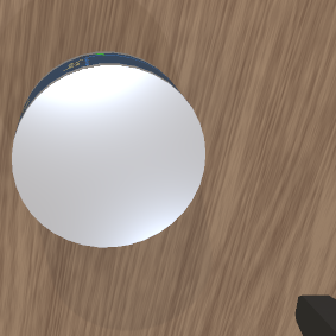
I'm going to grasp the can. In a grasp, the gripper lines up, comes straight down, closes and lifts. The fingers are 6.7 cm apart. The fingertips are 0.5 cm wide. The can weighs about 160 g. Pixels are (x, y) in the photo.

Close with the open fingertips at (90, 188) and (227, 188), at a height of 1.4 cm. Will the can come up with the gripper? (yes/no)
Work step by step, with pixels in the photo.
Way in: a finger hits the can at (91, 209).
Answer: no
